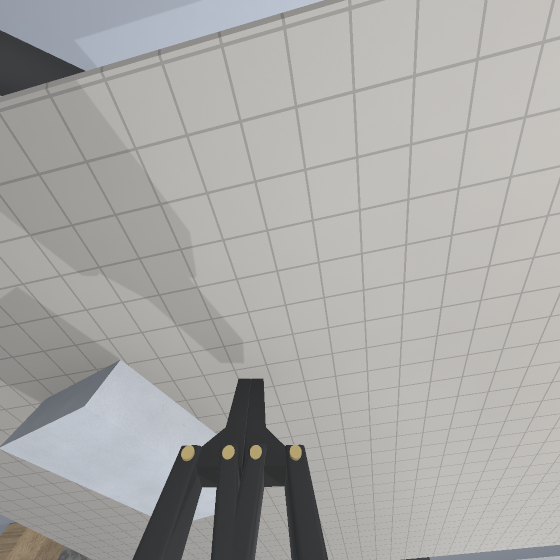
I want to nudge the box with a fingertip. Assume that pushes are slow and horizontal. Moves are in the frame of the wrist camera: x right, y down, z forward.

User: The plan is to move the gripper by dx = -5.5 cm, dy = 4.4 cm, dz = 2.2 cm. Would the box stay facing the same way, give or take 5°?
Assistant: Yes

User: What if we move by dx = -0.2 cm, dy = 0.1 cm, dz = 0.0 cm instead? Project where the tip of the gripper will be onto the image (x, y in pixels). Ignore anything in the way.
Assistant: (247, 391)

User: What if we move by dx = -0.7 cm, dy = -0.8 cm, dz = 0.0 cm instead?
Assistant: (238, 373)
